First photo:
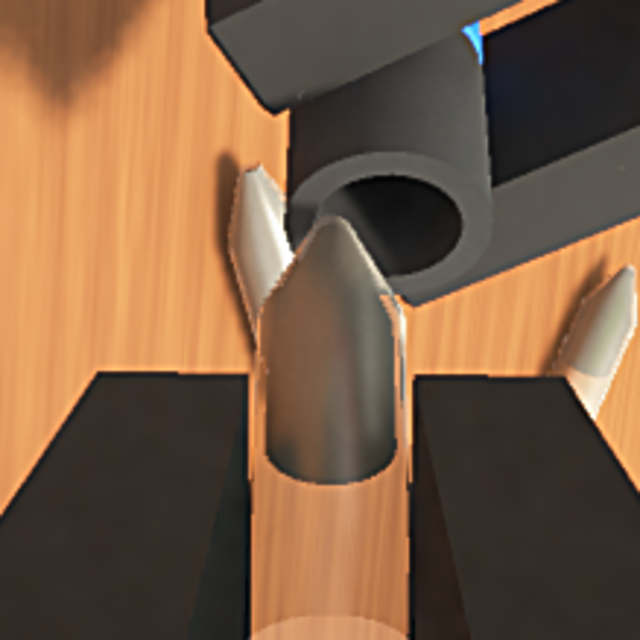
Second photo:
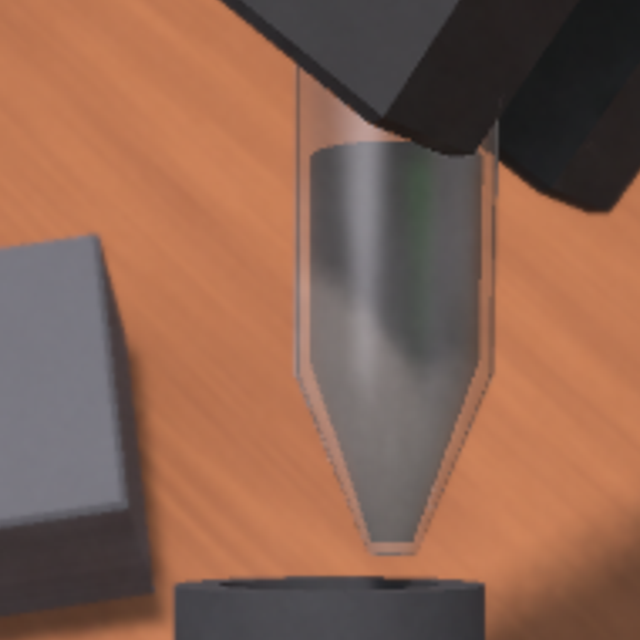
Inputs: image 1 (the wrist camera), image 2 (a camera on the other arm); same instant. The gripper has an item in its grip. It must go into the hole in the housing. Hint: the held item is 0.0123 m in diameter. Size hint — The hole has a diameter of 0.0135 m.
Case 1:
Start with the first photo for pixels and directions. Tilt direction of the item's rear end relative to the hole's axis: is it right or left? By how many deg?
1° right
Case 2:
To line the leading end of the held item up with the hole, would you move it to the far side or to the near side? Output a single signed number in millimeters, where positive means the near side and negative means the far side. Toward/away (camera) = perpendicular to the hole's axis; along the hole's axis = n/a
-1.8
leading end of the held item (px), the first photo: (331,227)
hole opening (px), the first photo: (388,227)
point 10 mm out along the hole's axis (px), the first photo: (389,312)
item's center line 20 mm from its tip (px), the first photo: (330,407)
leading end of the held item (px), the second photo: (392,554)
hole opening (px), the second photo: (329,584)
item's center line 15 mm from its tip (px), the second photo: (394,309)
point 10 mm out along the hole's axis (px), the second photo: (329,416)
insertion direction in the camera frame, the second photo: [0.00, 0.99, 0.13]
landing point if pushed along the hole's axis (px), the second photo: (391,580)
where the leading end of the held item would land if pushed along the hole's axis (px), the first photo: (331,213)
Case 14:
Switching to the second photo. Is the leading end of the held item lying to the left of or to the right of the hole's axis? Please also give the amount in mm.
3.9 mm right
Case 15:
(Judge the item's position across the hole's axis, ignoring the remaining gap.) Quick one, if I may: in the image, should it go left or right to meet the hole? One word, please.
left
